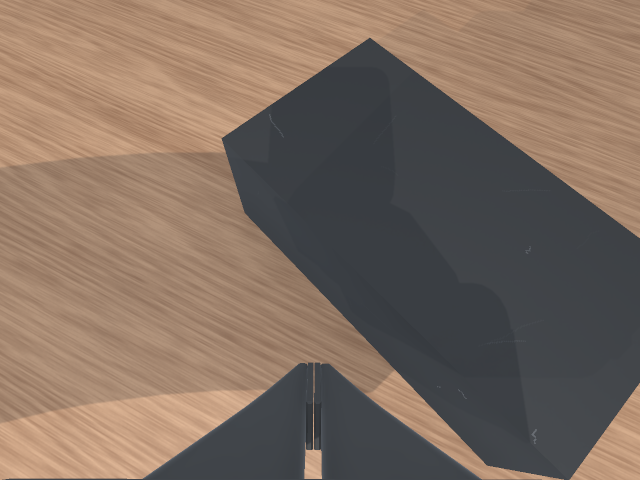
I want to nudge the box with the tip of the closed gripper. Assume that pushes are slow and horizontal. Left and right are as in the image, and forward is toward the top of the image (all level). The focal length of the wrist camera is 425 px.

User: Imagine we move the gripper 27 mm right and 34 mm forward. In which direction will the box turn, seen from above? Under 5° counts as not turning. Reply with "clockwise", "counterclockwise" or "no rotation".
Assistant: no rotation

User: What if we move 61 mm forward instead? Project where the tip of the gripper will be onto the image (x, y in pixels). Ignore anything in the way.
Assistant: (313, 176)

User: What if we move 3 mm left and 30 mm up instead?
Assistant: (296, 364)
